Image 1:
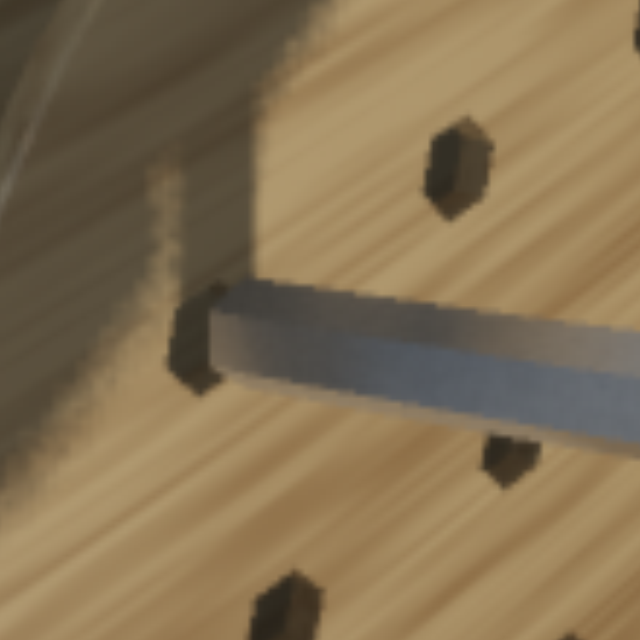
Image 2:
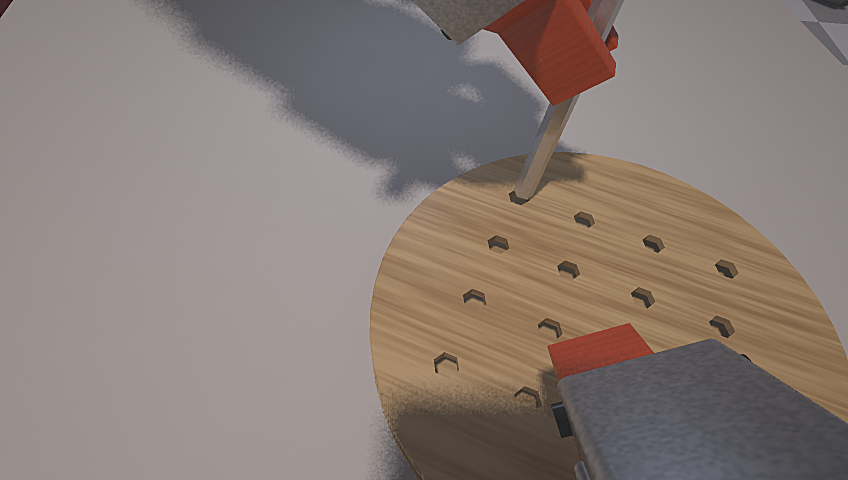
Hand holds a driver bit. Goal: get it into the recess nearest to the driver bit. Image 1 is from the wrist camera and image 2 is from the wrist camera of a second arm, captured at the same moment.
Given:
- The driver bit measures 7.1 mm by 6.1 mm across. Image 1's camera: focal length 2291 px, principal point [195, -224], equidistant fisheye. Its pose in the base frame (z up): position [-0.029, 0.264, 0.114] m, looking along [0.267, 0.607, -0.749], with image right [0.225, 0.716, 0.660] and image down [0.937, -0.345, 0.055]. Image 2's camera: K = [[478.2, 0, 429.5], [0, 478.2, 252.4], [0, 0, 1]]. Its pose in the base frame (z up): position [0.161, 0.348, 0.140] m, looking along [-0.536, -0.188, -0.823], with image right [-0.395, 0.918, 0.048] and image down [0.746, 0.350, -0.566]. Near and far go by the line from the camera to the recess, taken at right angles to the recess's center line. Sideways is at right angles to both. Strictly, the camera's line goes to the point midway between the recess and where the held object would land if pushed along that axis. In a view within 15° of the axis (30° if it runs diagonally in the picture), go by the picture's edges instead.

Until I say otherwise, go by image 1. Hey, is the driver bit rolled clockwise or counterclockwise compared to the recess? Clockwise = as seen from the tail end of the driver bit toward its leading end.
Counterclockwise
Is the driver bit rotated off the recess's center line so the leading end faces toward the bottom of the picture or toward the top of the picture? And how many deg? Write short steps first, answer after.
Leading end at [239, 331]
20 mm back along its center line: [492, 373]
If it were straight, that would be at [480, 410]
The difference has a component of 39.3 px toward the top of the picture
At about 17.66 px/mm, that's 39.3 / 17.66 = 2.2 mm
Its tail end leans asin(2.2 / 20) = 6° that way, so its leading end points toward the bottom of the picture
Final answer: Down, 6°
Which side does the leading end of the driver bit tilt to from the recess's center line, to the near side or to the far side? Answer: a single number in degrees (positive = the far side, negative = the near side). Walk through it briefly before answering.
Leading end at [239, 331]
20 mm back along its center line: [492, 373]
If it were straight, that would be at [480, 410]
The difference has a component of 1.1 px to the far side
At about 10.94 px/mm, that's 1.1 / 10.94 = 0.1 mm
Its tail end leans asin(0.1 / 20) = 0° that way
Final answer: 0
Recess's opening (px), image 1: [209, 338]
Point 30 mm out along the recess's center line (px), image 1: [580, 462]
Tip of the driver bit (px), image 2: [522, 193]
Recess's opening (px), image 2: [518, 197]
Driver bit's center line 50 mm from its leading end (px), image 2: [578, 66]
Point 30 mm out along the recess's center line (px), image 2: [538, 132]
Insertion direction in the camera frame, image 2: [-0.05, 0.57, 0.82]
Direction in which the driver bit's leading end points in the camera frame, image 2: [-0.15, 0.59, 0.79]
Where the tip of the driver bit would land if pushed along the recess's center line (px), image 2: [521, 196]
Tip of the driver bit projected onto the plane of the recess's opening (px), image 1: [218, 324]
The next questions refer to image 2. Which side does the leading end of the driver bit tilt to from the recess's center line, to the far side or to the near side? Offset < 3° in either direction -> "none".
Near side
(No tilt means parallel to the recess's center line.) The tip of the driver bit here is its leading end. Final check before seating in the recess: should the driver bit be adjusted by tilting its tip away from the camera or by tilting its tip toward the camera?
It should be adjusted by tilting its tip 4° away from the camera.
